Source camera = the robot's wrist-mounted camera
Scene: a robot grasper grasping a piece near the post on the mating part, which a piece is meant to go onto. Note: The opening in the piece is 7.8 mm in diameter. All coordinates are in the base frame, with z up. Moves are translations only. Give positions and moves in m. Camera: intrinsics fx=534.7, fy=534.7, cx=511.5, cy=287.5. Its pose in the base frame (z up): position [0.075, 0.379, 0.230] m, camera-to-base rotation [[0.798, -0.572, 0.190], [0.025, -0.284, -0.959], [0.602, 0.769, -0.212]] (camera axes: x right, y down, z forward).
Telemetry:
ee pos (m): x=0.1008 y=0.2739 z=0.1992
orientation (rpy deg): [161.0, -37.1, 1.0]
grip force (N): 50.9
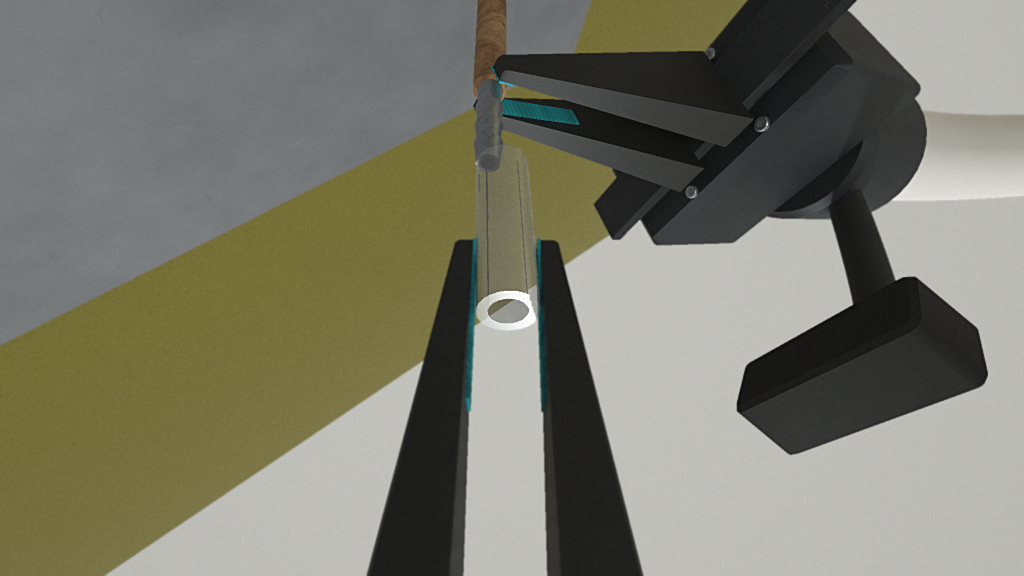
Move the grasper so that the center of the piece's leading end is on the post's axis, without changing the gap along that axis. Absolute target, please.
x=0.0981 y=0.2737 z=0.1972
